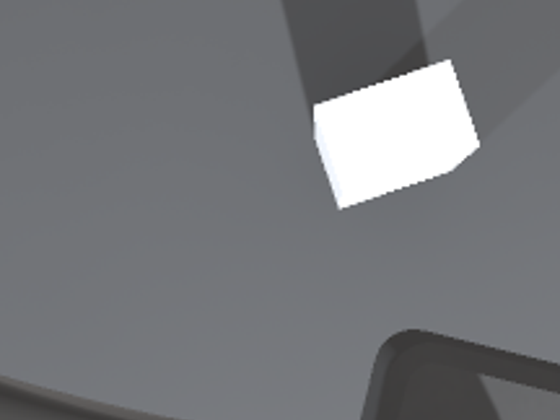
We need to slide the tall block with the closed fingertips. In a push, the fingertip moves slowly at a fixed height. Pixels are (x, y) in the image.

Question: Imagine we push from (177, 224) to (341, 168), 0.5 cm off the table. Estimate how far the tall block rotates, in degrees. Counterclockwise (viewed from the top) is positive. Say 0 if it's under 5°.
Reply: 0
